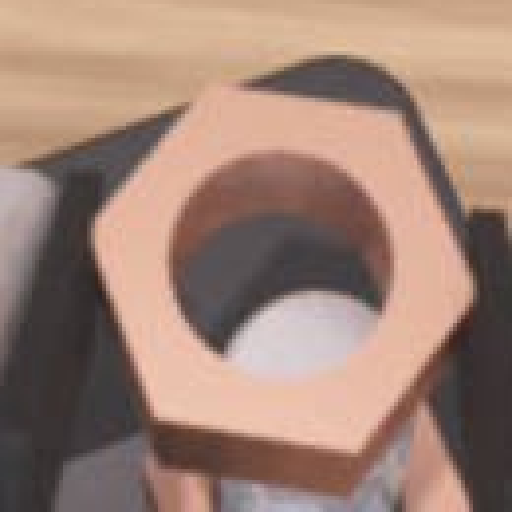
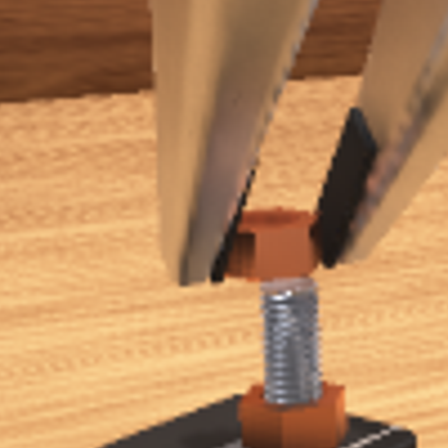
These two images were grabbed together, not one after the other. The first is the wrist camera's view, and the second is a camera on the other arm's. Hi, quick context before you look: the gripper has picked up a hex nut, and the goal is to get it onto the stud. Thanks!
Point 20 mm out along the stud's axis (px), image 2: (284, 165)
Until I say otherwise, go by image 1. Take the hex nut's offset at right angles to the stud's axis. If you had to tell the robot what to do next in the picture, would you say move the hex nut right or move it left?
I'd say move it right.
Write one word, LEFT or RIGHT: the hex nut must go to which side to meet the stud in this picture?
RIGHT
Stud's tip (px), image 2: (288, 283)
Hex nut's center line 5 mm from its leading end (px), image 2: (268, 239)
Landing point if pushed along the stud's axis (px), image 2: (269, 281)
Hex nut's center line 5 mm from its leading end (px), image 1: (279, 284)
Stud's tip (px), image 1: (319, 387)
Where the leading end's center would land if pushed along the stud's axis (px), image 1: (275, 331)
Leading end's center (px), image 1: (276, 317)
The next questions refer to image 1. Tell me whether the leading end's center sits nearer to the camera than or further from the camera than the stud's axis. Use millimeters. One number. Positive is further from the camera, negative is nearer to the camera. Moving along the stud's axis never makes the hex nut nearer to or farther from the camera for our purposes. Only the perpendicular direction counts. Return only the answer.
2.5
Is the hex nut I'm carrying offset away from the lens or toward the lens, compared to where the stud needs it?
It's offset away from the lens.
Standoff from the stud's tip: 2.2 mm
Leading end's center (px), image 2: (269, 269)
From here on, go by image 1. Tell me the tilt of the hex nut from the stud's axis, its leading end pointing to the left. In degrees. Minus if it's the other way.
0
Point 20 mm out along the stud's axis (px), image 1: (335, 252)
